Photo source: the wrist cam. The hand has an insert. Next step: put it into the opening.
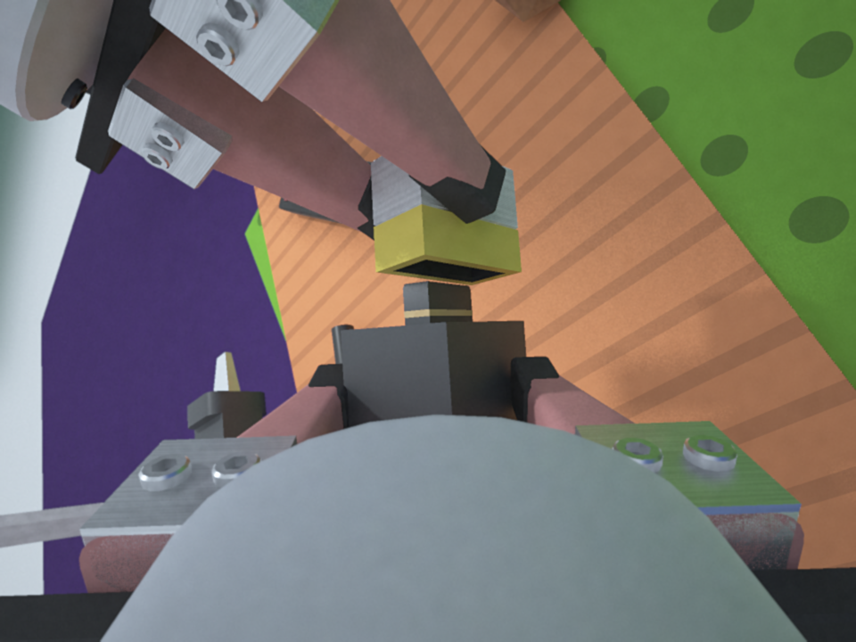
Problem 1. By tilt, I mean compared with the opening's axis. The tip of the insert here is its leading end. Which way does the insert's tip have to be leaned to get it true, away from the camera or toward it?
Away
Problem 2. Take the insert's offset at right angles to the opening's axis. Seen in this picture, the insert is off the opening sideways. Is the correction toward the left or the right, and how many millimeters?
Toward the right, 2.9 mm
